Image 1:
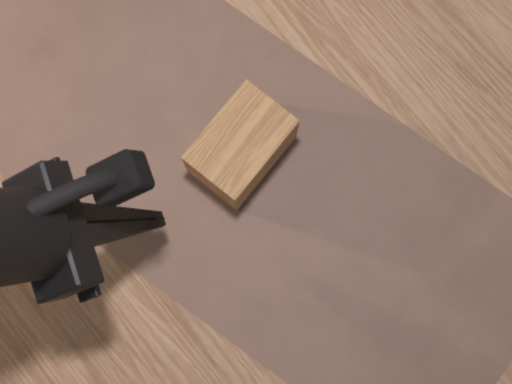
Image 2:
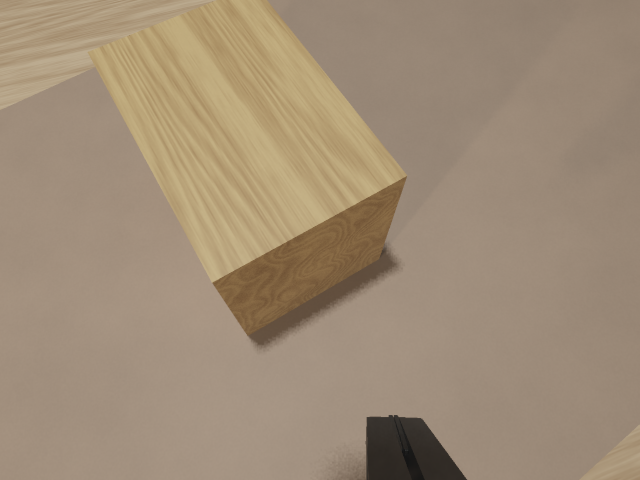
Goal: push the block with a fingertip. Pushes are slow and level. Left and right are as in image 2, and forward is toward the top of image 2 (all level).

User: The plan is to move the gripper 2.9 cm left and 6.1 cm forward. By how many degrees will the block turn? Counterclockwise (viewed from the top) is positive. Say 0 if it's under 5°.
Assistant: 0

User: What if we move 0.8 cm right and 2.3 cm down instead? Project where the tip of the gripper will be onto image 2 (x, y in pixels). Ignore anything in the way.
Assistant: (409, 428)
